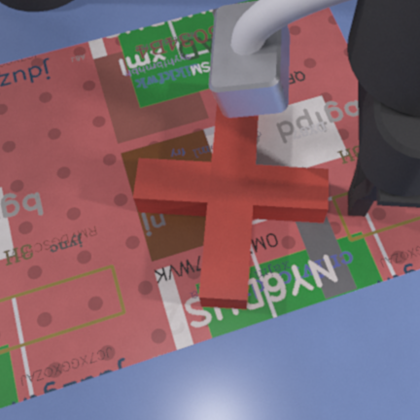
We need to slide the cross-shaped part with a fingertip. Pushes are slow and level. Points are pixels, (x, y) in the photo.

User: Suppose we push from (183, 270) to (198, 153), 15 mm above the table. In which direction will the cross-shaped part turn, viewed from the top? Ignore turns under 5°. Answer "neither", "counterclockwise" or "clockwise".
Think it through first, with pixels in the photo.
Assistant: In the photo, it goes mostly up.
The center of mass is at (232, 190).
The push's line passes left of the center of mass.
Pushing up, left of the center of mass, turns it clockwise.
Answer: clockwise
